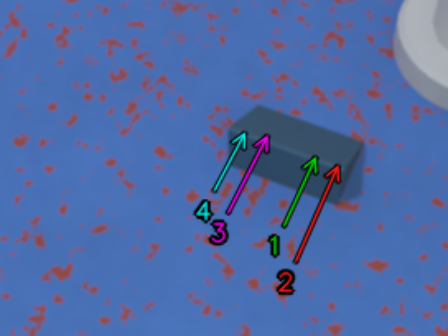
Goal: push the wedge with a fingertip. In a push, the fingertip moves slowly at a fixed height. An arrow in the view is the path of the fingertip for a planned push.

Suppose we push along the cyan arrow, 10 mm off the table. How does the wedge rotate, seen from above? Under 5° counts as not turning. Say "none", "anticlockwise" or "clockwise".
clockwise
